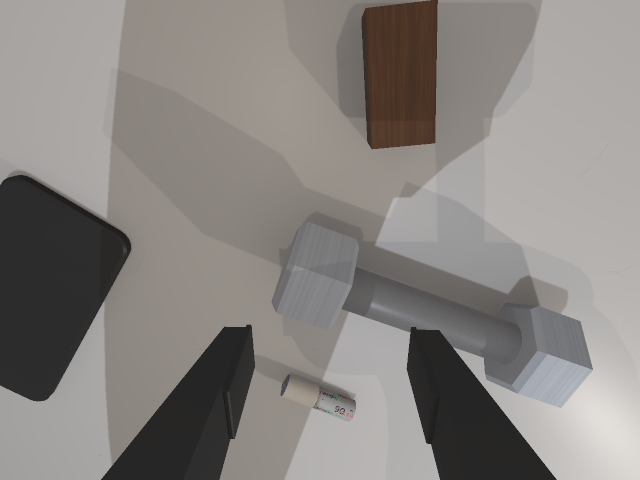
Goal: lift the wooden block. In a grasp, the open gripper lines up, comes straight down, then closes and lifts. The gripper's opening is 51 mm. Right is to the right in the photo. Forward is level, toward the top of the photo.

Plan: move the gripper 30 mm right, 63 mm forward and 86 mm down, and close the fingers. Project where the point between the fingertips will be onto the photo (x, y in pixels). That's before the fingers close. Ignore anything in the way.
(394, 124)

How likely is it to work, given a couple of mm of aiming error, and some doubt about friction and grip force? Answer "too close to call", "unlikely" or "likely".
likely
